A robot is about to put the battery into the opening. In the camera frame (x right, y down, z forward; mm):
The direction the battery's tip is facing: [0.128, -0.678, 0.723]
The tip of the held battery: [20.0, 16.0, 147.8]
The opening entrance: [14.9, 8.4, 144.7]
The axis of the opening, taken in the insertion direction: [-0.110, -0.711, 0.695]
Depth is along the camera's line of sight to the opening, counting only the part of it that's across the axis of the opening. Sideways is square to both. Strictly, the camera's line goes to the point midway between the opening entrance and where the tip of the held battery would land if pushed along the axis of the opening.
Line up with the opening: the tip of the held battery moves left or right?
Left
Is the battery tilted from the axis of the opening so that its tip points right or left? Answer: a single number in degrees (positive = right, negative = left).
13
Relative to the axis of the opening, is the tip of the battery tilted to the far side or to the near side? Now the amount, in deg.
6 deg to the far side
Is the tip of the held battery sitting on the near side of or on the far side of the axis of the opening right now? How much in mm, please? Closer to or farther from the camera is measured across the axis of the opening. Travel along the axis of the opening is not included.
8 mm to the far side
